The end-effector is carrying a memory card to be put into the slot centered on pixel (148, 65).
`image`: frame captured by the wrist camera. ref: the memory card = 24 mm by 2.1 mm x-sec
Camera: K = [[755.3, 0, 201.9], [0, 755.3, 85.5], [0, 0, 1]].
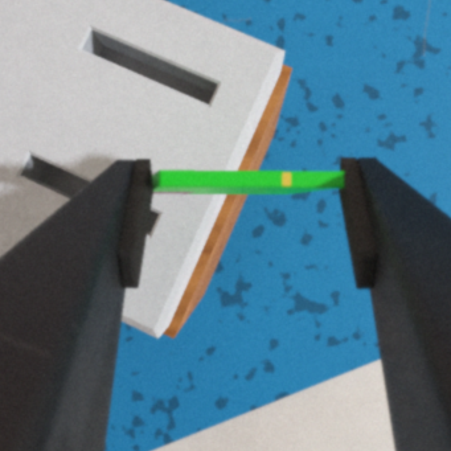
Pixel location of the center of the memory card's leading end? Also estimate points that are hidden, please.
x=216, y=187
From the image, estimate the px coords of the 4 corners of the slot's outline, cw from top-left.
x=90, y=28, x=218, y=83, x=208, y=104, x=81, y=48
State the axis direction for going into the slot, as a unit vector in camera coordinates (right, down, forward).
[0.06, 0.19, 0.98]
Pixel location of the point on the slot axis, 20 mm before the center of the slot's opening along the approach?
x=133, y=38
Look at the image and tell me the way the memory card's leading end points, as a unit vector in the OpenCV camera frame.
[-0.13, 0.17, 0.98]
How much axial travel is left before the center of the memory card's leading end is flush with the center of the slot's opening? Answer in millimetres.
Hard to tell from nearly end-on: about 0 to 10 mm. A look from the side would help.
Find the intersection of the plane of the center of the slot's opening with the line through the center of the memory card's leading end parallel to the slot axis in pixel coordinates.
x=217, y=190
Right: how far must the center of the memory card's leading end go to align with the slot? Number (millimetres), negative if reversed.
-12.6
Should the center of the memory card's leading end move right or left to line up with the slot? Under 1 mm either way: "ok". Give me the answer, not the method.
Left
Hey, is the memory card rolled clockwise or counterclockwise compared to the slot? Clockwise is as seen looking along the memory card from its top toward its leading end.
Counterclockwise
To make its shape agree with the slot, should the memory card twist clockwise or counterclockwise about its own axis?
Clockwise
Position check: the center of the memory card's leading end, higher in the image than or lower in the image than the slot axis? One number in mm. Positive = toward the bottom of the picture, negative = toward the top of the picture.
22.9
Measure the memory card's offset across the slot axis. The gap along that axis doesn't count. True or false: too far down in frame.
True
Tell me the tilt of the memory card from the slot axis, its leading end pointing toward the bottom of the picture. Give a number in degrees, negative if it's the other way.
-1
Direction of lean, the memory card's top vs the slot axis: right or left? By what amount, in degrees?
Right, 11°
